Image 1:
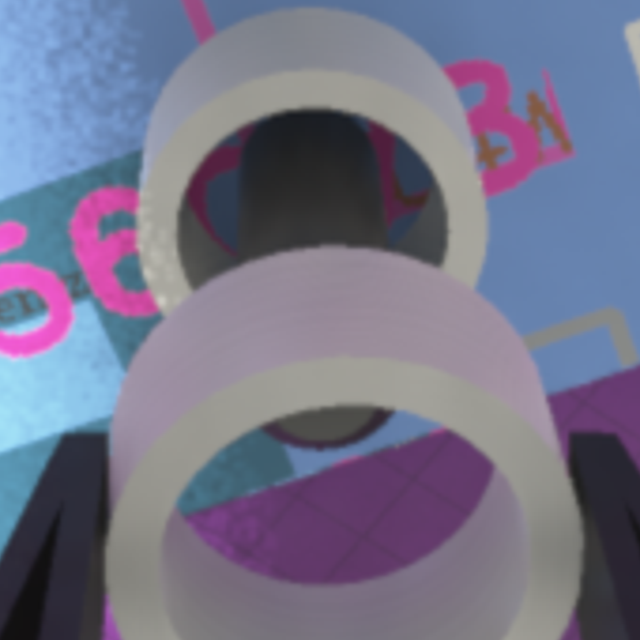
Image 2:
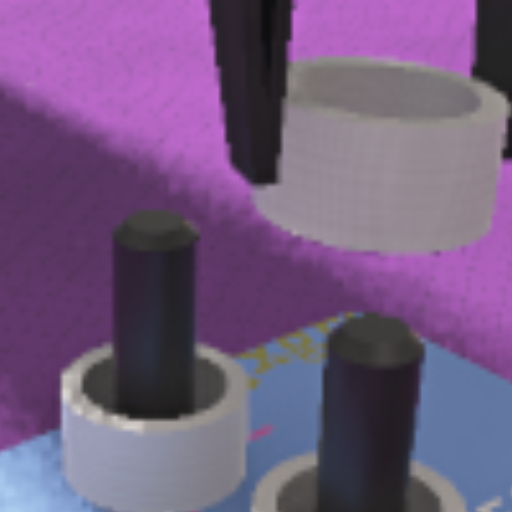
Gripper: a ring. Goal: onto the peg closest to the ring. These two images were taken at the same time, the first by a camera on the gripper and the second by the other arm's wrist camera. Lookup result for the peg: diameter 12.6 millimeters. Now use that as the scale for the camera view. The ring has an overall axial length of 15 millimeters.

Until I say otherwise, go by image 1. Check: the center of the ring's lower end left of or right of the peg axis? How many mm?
0.3 mm right
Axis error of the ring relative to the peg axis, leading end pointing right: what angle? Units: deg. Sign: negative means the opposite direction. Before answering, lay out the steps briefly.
Leading end at (329, 442)
10 mm back along its center line: (339, 522)
If it were straight, that would be at (335, 522)
The difference has a component of 4.6 px right
At about 15.82 px/mm, that's 4.6 / 15.82 = 0.3 mm
Its back end leans asin(0.3 / 10) = 2° that way, so its leading end points left
Final answer: -2
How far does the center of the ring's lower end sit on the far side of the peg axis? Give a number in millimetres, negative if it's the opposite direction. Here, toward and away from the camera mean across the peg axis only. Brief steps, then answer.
Image 1: leading end at (329, 442), peg at (321, 390)
Image 2: leading end at (372, 207), peg at (377, 328)
Let g be the gap along the axis, d the offset away from image 1's camera, and s the offset to the right in image 1
s ≈ 0.3 mm
In image 1 it looks 3.5 mm out along the axis: 0.48 g + 0.88 d = 3.5
In image 2 it looks 14.8 mm out along the axis: 0.89 g - 0.38 d + 0.24 s = 14.8
Solving: g = 14.8 mm, d = -4.1 mm
Final answer: -4.1
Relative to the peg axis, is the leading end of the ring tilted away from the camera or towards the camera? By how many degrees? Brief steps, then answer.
If it were straight, the ring would be seen about 30° from end-on
It's seen about 30° from end-on
Its back end leans 30 - 30 = 0°
Final answer: 0°
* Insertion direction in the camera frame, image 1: [-0.01, -0.46, 0.89]
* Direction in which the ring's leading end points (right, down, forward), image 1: [-0.04, -0.46, 0.89]
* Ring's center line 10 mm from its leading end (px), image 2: (381, 131)
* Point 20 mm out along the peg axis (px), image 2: (390, 179)
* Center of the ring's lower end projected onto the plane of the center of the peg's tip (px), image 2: (363, 314)
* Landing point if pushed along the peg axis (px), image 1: (323, 341)
